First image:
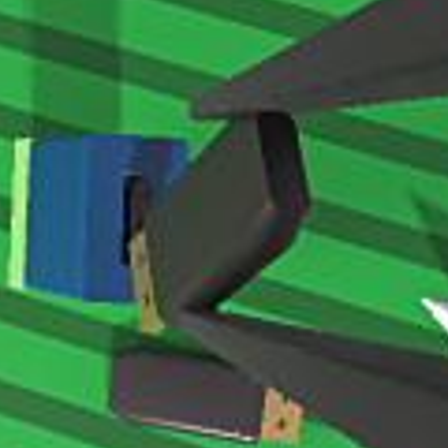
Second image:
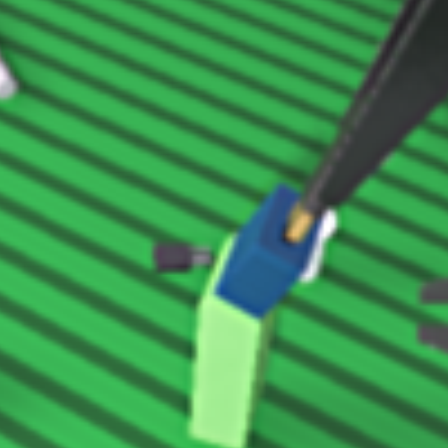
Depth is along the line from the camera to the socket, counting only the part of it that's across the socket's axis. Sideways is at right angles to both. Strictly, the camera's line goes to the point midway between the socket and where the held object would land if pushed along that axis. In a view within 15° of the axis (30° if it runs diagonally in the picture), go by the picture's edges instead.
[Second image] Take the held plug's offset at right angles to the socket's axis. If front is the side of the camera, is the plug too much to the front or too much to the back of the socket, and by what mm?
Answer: Too much to the front, 10.4 mm.
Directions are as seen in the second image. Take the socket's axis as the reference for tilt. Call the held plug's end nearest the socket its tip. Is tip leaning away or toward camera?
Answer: toward
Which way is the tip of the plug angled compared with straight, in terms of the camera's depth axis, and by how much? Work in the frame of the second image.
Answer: Toward the camera, 23°
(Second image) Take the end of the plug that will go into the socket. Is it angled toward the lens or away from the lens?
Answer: Toward the lens
